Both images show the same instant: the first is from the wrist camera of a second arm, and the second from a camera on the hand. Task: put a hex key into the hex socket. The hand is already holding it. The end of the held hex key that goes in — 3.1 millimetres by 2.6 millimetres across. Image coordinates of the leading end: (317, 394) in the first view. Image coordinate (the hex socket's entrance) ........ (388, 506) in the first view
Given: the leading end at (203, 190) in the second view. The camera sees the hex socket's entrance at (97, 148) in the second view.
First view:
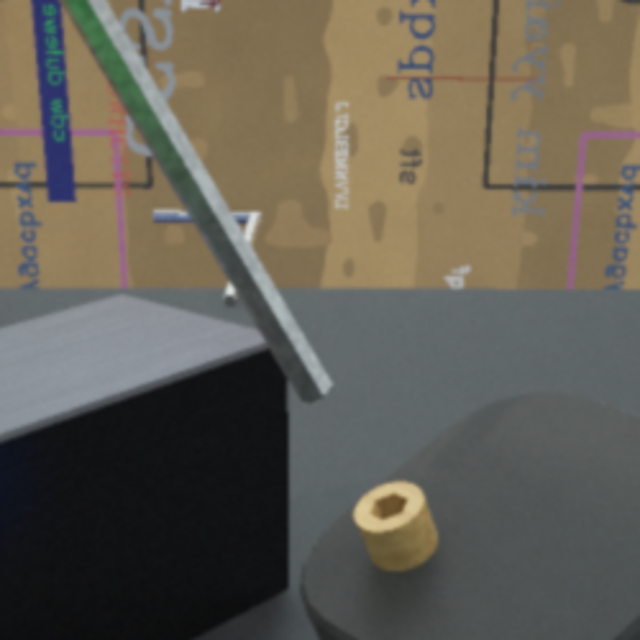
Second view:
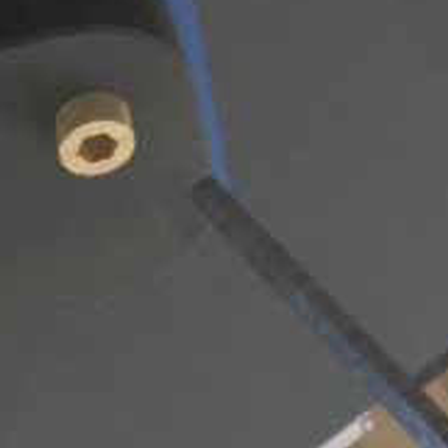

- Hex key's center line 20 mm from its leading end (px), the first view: (191, 182)
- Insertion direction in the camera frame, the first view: [0.32, 0.68, 0.66]
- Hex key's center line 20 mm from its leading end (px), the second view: (322, 314)
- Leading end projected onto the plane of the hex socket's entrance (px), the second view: (187, 136)
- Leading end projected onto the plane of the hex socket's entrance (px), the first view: (347, 468)
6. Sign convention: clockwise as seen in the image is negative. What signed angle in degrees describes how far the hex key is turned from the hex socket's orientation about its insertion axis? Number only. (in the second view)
-9
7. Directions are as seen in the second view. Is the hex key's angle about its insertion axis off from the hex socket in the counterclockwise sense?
No.
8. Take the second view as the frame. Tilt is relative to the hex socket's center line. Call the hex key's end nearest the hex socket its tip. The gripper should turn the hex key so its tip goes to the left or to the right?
So the tip goes to the right.
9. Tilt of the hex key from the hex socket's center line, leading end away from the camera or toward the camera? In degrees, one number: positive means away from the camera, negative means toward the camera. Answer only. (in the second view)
1
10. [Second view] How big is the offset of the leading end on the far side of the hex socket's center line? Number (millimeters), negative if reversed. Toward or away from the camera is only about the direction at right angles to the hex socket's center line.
2
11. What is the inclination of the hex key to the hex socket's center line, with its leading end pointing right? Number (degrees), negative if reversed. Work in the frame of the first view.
9
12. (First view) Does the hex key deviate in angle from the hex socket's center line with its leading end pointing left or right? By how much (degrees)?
Right, 9°
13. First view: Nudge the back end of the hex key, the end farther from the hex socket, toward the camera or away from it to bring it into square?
Toward the camera
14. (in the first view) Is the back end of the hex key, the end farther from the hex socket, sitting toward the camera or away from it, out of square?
Away from it
